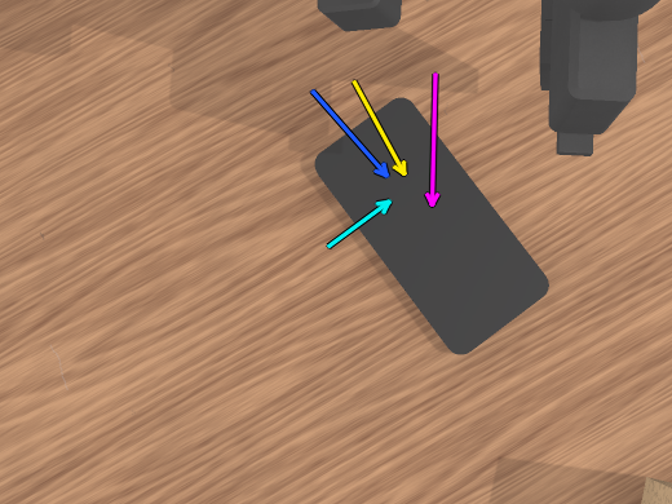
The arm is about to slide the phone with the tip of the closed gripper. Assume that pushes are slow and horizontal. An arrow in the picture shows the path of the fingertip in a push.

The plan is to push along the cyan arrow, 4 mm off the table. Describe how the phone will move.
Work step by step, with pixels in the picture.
The push goes from (329, 246) to (389, 201).
In the picture, it goes mostly right.
The center of mass is at (430, 225).
The push's line passes above the center of mass.
Pushing right, above the center of mass, turns it clockwise.
Answer: It slides, and turns clockwise by about 20° (seen from above).
